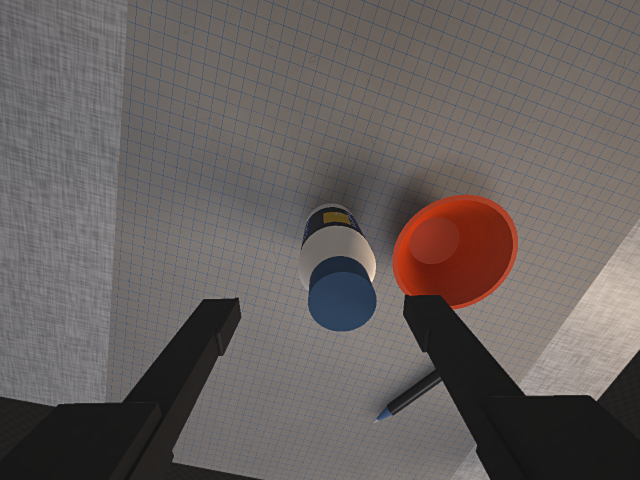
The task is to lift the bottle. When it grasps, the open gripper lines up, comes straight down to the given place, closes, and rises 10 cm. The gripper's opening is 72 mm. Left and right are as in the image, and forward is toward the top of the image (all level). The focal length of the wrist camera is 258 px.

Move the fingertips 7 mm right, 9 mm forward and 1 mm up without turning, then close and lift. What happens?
It's held firmly, and lifts cleanly.

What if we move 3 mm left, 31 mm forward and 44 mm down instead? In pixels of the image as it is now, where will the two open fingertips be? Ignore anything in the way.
(253, 215) and (380, 213)

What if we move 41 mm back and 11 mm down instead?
(253, 361) and (389, 358)

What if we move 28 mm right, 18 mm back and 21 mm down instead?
(306, 313) and (439, 311)

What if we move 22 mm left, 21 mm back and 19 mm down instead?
(213, 321) and (347, 318)

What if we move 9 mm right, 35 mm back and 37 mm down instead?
(276, 321) and (393, 319)

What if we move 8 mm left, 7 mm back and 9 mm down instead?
(231, 309) and (380, 307)

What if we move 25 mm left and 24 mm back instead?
(193, 350) and (345, 348)
